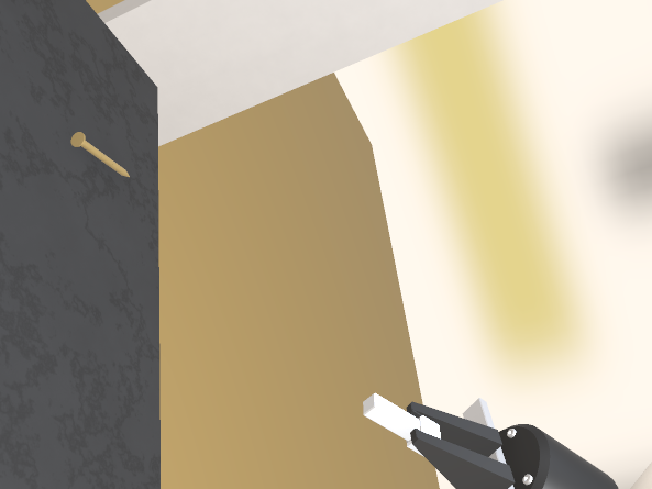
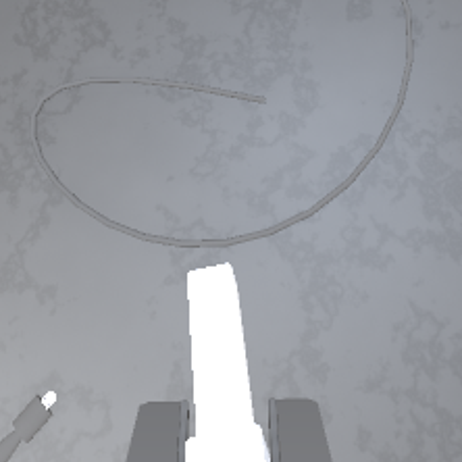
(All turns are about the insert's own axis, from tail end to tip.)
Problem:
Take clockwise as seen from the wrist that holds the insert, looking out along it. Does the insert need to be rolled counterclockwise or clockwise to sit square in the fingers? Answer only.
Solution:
Clockwise
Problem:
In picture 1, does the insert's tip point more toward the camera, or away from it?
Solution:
Toward
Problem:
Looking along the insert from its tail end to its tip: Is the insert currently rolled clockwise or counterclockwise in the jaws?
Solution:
Counterclockwise
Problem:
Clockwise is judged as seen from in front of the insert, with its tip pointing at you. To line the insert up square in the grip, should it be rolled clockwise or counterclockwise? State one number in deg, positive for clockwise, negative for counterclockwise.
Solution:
-9
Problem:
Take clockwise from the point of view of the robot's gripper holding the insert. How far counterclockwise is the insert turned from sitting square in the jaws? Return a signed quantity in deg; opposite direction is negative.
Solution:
9
